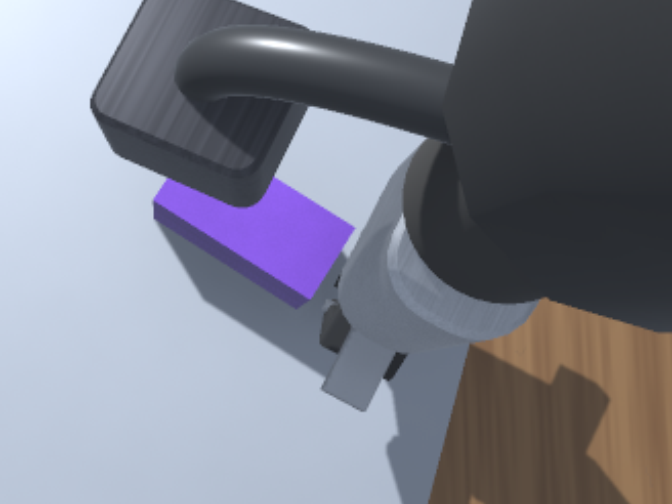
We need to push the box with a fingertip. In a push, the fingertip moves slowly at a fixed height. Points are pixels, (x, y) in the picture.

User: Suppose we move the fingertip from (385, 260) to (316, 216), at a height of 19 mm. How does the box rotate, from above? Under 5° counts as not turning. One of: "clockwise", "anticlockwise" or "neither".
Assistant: anticlockwise
